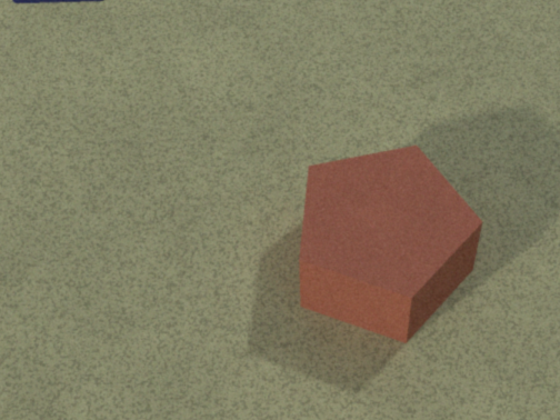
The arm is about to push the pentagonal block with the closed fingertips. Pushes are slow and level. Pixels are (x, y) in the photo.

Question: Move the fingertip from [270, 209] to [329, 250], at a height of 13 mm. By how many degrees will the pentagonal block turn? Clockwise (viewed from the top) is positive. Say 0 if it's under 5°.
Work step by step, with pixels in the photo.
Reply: In the photo, it goes mostly right.
The center of mass is at [381, 241]. Projected to the push's height, it's at [381, 246].
The push's line passes below the center of mass.
Pushing right, below the center of mass, turns it counterclockwise.
Answer: -8
